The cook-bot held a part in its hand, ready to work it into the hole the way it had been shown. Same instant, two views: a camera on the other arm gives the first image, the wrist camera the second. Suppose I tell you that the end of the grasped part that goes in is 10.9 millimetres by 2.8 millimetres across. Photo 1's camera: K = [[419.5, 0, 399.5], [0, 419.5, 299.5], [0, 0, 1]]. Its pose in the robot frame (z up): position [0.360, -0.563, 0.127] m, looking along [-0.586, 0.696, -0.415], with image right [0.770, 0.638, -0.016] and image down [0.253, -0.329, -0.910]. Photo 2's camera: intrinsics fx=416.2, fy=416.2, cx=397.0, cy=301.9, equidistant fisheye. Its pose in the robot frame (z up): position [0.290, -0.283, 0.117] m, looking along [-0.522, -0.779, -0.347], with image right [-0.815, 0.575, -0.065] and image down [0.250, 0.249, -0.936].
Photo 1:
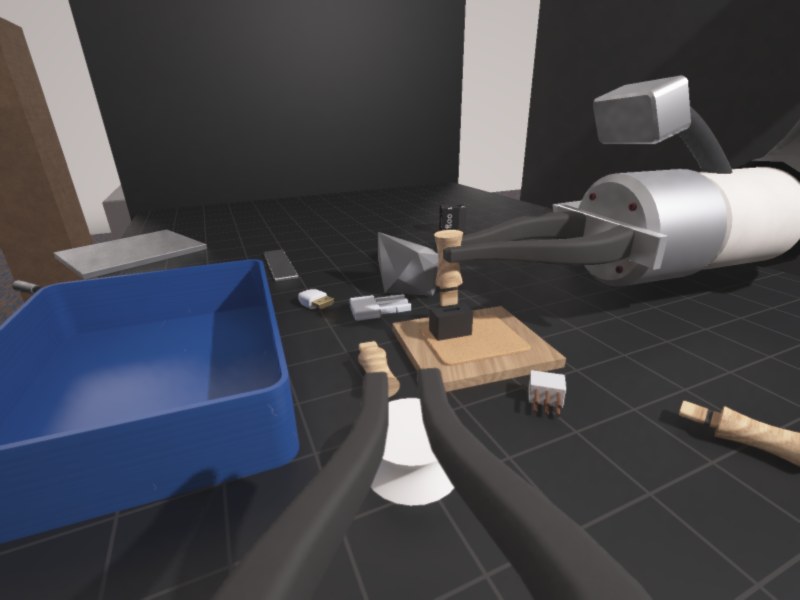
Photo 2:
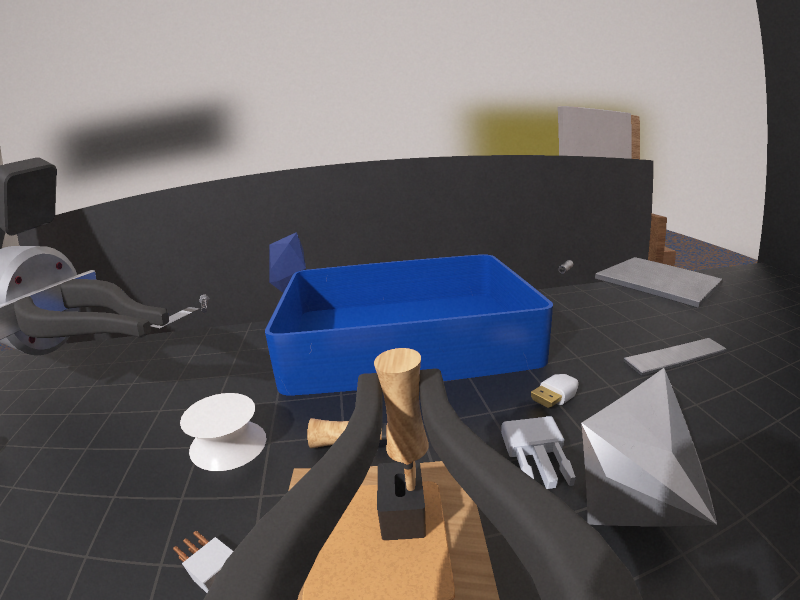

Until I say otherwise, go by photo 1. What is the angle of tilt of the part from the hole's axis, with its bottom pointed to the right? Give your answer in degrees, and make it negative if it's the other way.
+2

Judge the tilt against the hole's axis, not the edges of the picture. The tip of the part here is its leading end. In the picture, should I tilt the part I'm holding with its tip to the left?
Yes

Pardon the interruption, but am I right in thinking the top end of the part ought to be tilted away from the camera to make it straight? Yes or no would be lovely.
Yes

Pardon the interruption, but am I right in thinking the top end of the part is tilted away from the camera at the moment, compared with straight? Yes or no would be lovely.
No

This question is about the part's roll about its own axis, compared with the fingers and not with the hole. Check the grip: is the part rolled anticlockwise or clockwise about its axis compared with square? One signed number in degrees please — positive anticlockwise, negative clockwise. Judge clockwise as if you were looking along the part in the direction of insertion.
-6

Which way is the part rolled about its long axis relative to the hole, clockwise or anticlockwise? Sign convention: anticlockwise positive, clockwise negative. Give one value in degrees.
-6

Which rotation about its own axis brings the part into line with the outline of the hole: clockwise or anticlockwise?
Anticlockwise

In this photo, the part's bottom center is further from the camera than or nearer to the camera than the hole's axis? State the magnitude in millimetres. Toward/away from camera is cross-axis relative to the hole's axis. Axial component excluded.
Further, 4 mm

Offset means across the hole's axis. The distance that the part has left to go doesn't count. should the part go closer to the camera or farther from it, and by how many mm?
closer to the camera, 4 mm

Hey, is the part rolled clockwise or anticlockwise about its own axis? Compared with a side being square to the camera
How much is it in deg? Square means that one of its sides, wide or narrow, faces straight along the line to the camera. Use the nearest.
Anticlockwise, 17°

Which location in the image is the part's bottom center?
(448, 304)

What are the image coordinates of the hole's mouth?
(451, 309)

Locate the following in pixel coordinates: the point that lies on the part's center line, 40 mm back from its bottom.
(448, 242)

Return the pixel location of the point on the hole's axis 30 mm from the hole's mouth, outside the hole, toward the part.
(452, 262)

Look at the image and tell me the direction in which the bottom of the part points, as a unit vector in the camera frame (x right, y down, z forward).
[0.06, 0.89, 0.46]

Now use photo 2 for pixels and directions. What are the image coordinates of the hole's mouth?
(399, 484)

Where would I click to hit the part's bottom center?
(411, 480)

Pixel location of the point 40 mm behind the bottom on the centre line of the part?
(399, 375)

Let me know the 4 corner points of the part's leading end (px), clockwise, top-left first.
(408, 470), (416, 470), (414, 490), (406, 490)

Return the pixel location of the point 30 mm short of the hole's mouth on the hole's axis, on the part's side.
(393, 413)

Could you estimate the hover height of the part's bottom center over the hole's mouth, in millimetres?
2 mm

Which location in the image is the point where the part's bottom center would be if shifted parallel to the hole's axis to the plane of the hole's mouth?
(411, 484)

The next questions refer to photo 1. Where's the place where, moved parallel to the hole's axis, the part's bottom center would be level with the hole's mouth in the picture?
(448, 306)
